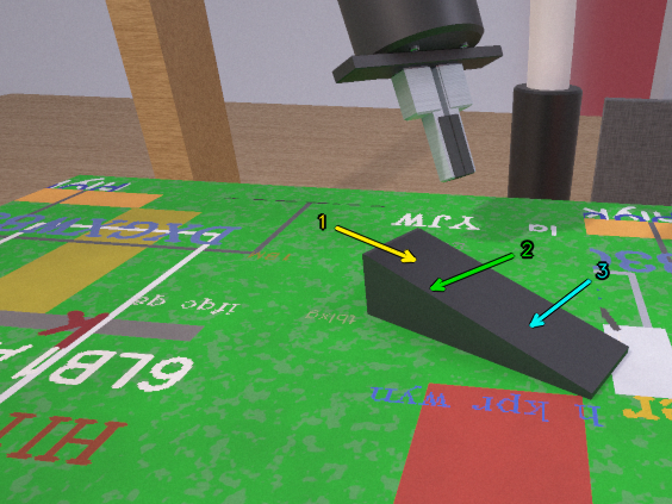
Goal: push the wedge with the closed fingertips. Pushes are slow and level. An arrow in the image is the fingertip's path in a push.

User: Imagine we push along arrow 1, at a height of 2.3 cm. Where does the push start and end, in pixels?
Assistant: From (337, 228) to (413, 259)

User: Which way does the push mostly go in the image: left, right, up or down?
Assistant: right

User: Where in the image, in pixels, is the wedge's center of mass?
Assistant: (463, 302)

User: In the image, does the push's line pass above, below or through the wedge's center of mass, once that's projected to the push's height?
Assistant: Through it

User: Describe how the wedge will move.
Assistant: It slides along with almost no turn.
